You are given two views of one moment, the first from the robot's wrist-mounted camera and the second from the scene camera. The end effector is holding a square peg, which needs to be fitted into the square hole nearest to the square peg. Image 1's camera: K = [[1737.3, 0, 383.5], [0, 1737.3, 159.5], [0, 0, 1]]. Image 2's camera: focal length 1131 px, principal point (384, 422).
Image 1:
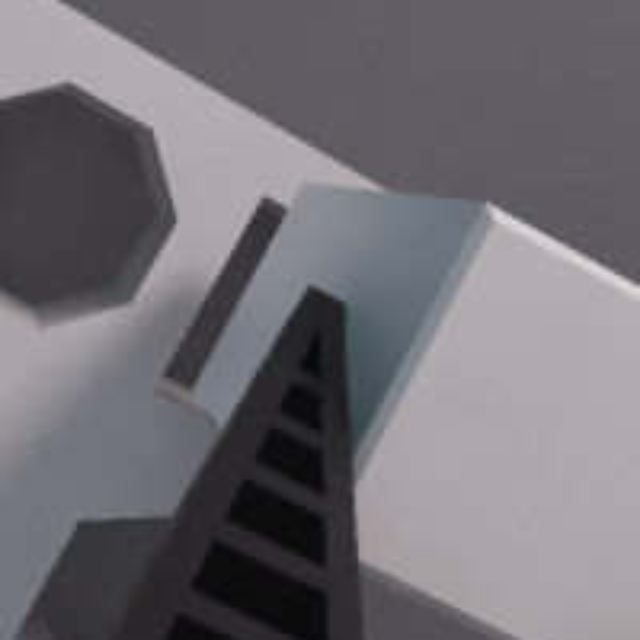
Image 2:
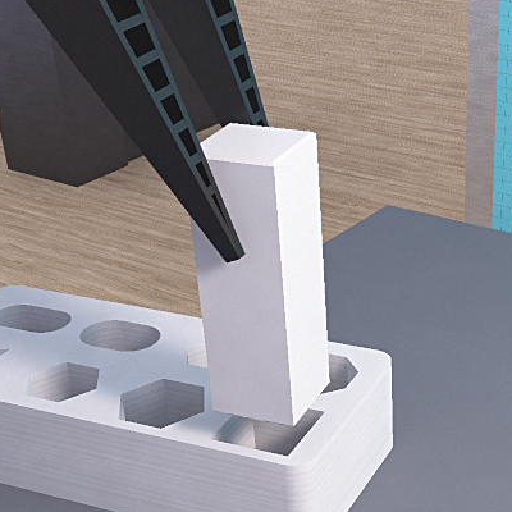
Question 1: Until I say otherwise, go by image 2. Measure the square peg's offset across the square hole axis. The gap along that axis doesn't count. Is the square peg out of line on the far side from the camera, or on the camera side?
On the camera side, 4.2 mm.
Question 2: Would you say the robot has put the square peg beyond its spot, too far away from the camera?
No
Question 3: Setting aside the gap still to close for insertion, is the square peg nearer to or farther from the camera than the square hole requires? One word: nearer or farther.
nearer
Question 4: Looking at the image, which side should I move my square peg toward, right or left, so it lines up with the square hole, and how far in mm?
Left, 2.7 mm
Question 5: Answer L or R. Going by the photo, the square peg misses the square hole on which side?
R
